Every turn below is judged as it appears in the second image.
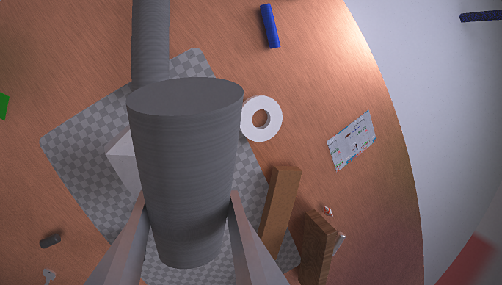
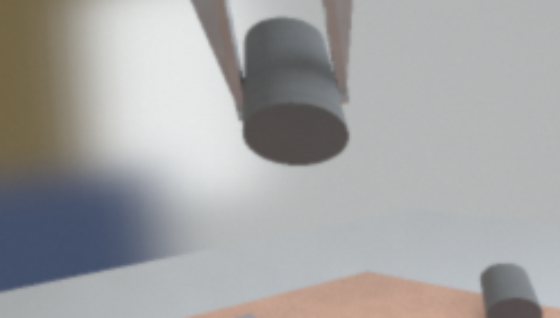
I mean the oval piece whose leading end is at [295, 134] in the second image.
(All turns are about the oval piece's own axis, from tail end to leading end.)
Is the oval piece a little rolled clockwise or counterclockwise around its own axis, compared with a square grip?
Clockwise
